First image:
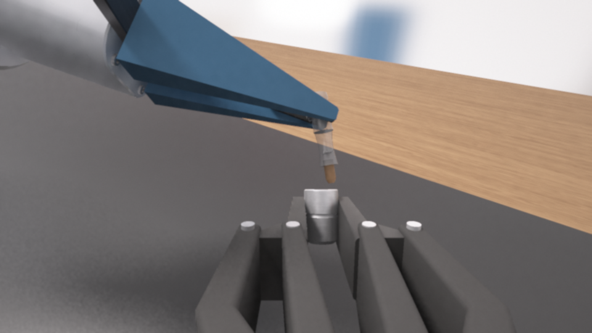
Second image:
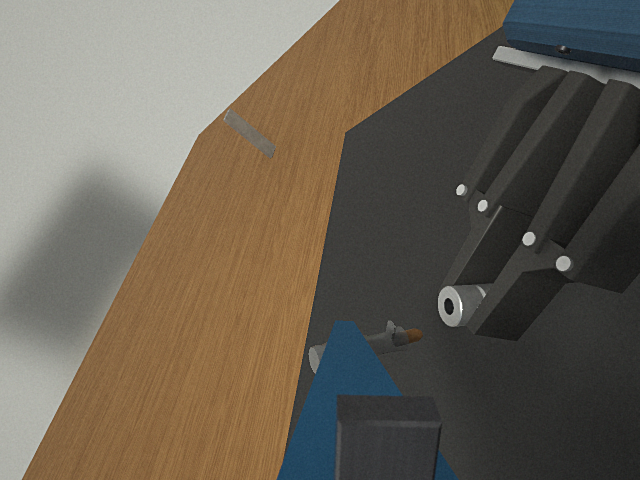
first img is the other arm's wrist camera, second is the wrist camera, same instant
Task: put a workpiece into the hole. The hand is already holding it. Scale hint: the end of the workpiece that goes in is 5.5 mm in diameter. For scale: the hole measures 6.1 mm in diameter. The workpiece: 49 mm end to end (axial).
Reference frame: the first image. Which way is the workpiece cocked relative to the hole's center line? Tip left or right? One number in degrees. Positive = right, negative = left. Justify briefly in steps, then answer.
Tip at (331,183)
30 mm back along its center line: (322,128)
If it were straight, that would be at (331,127)
The difference has a component of 8.4 px left
At about 1.86 px/mm, that's 8.4 / 1.86 = 4.5 mm
Its rear end leans asin(4.5 / 30) = 9° that way, so its tip points right
=> +9
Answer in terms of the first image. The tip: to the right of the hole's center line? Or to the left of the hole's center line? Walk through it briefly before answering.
Tip at (331,183), hole at (321,189)
Gap along the axis ≈ 3.0 mm
Pushed straight in, it lands at (331,188)
Its miss has a component of 10.4 px right
Scale that way ≈ 2.02 px/mm
Offset = 10.4 / 2.02 = 5.1 mm
=> right
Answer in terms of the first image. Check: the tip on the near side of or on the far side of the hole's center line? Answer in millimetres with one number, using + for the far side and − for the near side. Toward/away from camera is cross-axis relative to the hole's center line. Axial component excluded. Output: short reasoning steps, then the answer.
The first image: tip at (331,183), hole at (321,189)
The second image: tip at (420,333), hole at (448,306)
Let g be the gap along the axis, d the offset away from the first image's camera, and s the offset to the right in the first image
s ≈ 5.2 mm
In the first image it looks 3.4 mm out along the axis: 1.0 g + 0.02 d = 3.4
In the second image it looks 10.2 mm across the axis (down is positive): 0.68 d - 0.73 s = 10.2
Solving: g = 3.0 mm, d = 20.6 mm
=> +20.6
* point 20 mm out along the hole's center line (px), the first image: (320,146)
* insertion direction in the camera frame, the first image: [0.00, 1.00, -0.06]
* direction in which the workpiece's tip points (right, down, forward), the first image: [0.15, 0.99, -0.08]
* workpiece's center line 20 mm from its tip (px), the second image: (379,344)
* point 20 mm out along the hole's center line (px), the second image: (402,310)
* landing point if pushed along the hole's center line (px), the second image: (426,333)
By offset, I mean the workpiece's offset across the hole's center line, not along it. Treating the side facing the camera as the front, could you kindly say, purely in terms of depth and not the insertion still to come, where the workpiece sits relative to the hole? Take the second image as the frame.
Behind it
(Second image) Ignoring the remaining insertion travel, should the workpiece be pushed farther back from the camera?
No.
